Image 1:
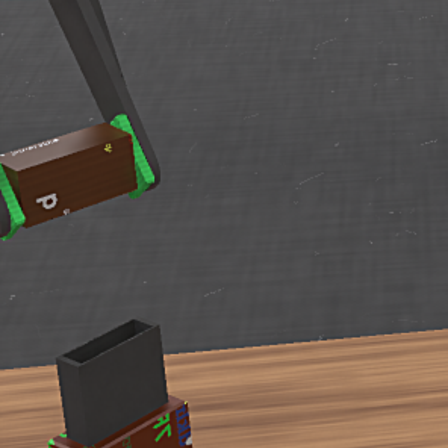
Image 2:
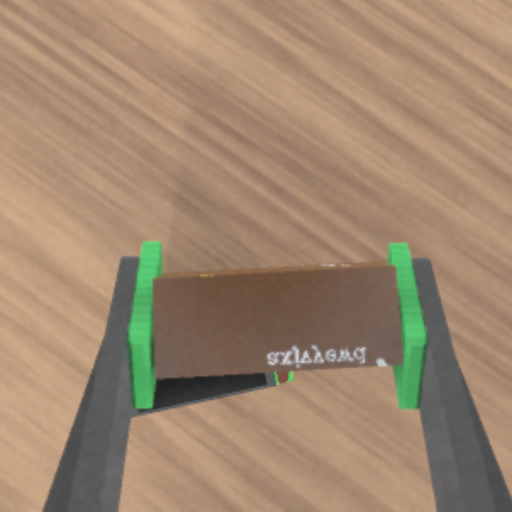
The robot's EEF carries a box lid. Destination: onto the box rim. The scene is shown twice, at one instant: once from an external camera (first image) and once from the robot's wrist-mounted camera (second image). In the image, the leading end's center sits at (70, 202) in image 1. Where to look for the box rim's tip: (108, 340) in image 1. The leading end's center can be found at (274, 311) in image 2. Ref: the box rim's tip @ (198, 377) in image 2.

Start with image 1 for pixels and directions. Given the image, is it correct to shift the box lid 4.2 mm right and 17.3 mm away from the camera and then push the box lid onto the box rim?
No. Twist the box lid 9° counterclockwise, as seen from its rear end. Then make that move, and guide it straight on.
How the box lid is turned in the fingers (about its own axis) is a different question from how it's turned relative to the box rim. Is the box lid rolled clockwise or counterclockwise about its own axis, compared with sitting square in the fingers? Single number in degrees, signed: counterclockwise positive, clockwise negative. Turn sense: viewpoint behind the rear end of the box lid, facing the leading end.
3
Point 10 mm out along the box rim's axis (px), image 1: (103, 301)
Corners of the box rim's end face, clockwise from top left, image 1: (55, 357), (137, 316), (159, 324), (77, 367)
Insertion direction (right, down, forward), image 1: [0.00, 0.93, 0.36]
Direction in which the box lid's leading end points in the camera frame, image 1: [0.00, 0.93, 0.36]
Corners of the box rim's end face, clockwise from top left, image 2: (121, 369), (266, 337), (276, 385), (129, 418)
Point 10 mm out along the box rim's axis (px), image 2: (195, 387)
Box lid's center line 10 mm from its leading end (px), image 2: (276, 319)
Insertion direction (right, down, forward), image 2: [-0.01, 0.20, 0.98]
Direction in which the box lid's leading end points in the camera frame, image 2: [-0.01, 0.20, 0.98]
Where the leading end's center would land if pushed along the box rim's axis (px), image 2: (268, 288)
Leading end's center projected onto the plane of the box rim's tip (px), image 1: (93, 379)
